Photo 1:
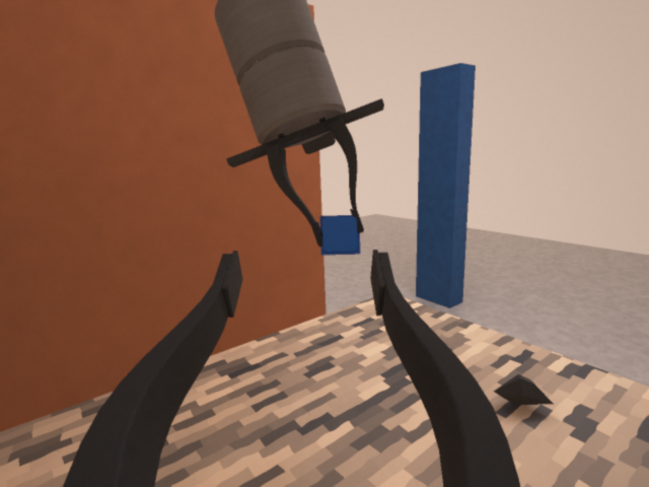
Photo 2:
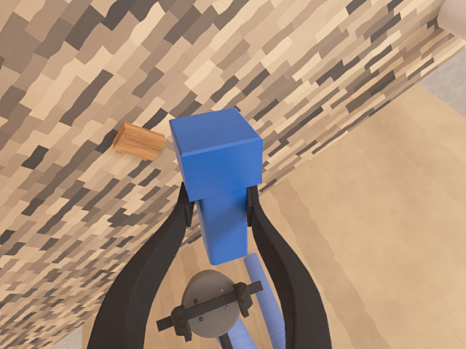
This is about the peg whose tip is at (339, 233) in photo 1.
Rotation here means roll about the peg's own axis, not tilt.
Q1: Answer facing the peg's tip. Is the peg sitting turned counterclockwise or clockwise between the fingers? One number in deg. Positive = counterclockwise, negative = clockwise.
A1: -18
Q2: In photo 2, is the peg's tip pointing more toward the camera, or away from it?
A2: Away
